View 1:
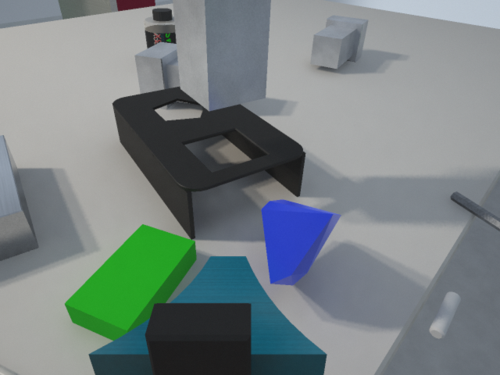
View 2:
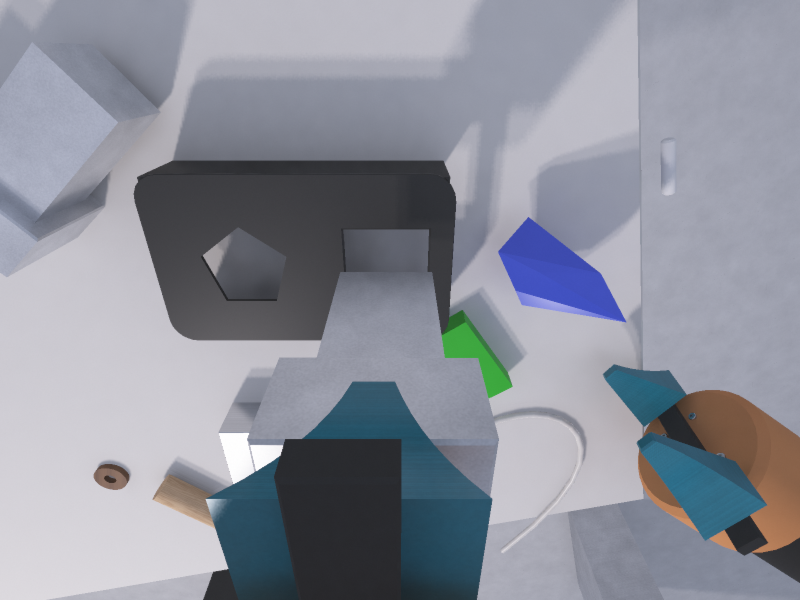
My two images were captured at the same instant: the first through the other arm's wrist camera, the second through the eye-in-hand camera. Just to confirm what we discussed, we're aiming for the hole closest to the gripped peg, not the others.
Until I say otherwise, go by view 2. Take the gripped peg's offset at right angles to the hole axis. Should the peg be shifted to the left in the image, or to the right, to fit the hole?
It should be shifted to the left.
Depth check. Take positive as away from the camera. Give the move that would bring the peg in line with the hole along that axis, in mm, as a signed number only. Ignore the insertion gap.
-2
